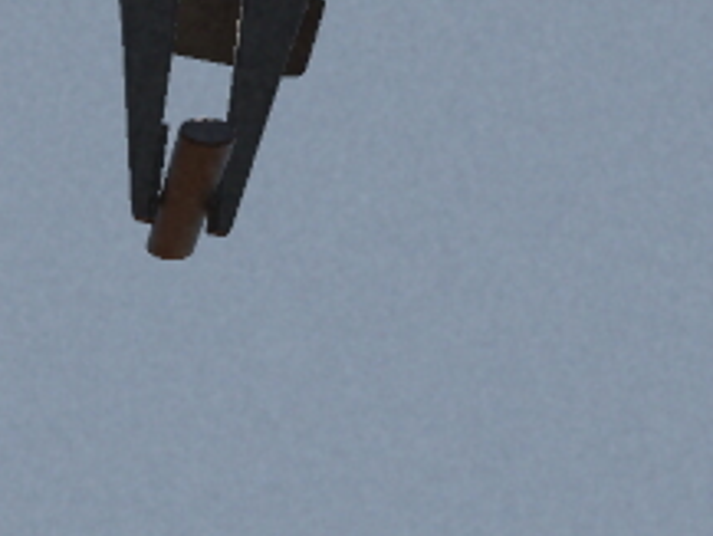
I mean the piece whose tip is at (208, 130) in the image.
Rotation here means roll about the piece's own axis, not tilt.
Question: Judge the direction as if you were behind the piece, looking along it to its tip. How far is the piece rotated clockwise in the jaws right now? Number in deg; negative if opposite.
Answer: 7
